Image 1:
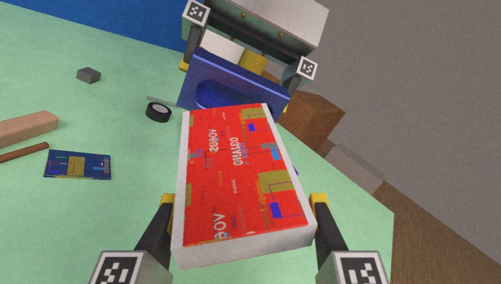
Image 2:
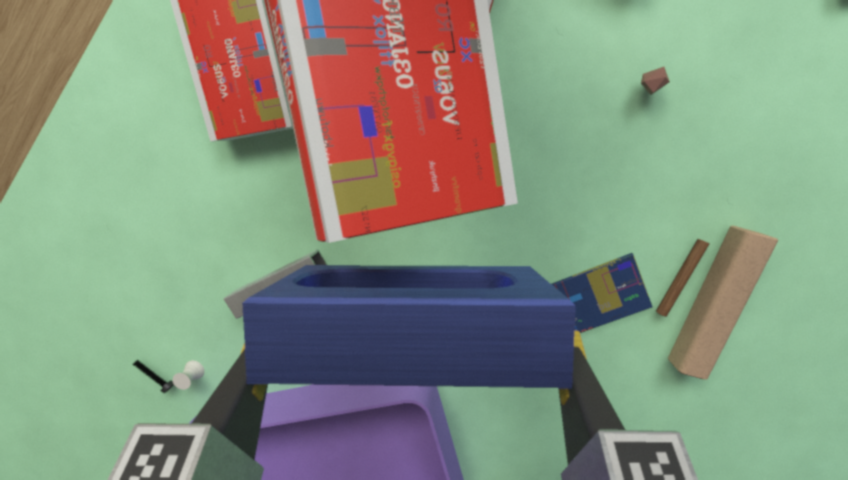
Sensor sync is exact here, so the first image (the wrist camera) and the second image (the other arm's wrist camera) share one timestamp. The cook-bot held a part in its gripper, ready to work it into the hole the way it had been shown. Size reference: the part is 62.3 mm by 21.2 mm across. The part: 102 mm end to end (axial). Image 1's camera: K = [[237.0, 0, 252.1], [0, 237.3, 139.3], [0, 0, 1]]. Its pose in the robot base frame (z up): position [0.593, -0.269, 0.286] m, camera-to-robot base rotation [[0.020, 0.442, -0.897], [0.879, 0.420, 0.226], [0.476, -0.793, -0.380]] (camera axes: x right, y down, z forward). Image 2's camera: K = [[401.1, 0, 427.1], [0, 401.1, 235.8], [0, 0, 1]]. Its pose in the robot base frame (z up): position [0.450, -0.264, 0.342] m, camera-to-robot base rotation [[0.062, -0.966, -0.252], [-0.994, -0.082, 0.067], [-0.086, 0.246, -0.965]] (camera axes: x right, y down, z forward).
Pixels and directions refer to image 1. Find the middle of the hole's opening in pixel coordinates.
[234, 105]
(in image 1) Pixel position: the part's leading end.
[227, 118]
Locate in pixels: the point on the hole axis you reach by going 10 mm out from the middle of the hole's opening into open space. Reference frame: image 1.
[234, 111]
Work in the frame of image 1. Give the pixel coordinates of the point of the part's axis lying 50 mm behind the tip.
[234, 164]
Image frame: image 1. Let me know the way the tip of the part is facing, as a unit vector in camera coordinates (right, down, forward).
[-0.17, -0.63, 0.76]
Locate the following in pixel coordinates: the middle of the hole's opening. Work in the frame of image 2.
[405, 277]
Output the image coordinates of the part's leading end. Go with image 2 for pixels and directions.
[418, 221]
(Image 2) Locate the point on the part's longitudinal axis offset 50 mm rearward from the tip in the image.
[389, 56]
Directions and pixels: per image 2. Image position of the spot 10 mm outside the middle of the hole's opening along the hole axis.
[405, 245]
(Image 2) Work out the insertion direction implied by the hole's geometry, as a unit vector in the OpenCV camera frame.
[0.00, 0.99, 0.12]
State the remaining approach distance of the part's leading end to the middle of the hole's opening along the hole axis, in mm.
17.0 mm
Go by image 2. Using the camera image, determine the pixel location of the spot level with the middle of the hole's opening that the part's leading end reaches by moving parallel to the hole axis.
[418, 275]
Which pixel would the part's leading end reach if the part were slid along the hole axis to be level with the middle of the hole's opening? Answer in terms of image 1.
[228, 107]
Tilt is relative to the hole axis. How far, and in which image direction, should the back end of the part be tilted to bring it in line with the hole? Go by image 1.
9° to the left
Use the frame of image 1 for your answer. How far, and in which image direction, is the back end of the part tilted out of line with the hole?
9° to the right
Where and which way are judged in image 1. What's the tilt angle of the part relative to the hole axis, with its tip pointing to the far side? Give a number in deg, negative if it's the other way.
-3
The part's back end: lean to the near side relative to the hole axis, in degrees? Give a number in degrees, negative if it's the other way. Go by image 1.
-3
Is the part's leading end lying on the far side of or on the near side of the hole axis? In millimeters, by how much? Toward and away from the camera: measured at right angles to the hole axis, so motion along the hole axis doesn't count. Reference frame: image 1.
far side, 2.3 mm
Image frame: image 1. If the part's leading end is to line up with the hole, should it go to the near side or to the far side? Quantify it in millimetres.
near side, 2.3 mm
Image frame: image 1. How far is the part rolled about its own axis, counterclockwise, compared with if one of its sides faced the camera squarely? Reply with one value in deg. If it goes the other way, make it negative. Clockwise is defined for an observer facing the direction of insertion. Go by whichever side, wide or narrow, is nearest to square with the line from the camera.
-3
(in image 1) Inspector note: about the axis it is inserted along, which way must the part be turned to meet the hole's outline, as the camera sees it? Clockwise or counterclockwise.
clockwise
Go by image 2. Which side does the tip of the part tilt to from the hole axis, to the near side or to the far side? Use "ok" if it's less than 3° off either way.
ok
